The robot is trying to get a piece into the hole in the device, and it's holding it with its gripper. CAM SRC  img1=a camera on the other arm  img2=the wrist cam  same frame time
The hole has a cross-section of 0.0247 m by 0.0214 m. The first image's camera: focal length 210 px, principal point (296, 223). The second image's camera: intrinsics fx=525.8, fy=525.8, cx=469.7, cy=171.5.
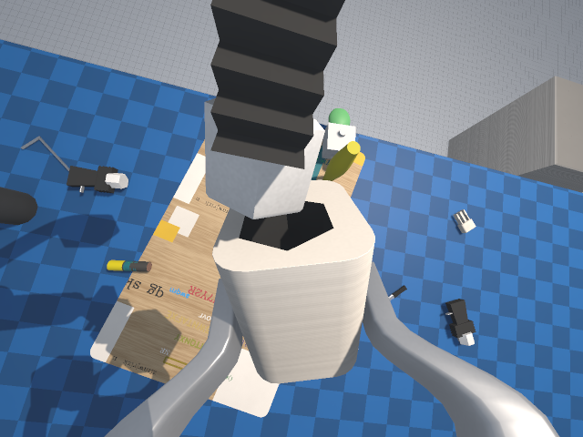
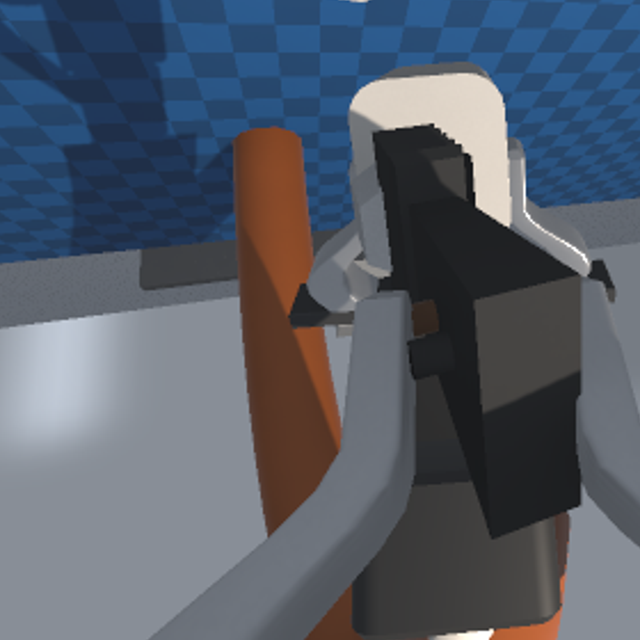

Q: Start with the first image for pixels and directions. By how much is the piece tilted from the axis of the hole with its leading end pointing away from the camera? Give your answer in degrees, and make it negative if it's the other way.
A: +5
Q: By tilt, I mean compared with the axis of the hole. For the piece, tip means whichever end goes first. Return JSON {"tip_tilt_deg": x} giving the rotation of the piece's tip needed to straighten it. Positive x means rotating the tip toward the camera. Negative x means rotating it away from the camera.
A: {"tip_tilt_deg": 5}
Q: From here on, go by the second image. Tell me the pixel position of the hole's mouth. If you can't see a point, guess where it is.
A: (427, 185)
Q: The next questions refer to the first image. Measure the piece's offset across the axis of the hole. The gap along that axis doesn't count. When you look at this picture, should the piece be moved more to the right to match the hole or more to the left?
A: right
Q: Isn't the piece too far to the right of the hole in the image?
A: No
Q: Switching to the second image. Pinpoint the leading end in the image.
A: (399, 197)
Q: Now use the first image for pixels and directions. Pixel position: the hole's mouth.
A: (285, 219)
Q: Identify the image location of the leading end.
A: (257, 193)
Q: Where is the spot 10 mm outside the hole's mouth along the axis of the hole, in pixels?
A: (281, 181)
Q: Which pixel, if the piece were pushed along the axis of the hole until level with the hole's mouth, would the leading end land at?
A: (263, 221)
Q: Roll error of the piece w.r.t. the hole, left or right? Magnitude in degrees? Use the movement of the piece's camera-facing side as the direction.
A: 0°
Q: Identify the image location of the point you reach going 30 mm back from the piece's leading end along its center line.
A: (282, 17)
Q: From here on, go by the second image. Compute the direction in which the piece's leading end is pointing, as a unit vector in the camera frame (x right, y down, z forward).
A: [-0.32, -0.27, 0.91]
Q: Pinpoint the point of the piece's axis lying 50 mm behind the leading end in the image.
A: (476, 321)
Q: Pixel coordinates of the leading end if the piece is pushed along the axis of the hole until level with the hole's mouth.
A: (402, 187)
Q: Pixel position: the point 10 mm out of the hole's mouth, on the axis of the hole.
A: (424, 198)
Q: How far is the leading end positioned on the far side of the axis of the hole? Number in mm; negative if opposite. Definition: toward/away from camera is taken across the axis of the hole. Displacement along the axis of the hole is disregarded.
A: +2
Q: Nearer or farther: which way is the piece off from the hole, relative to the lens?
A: Farther
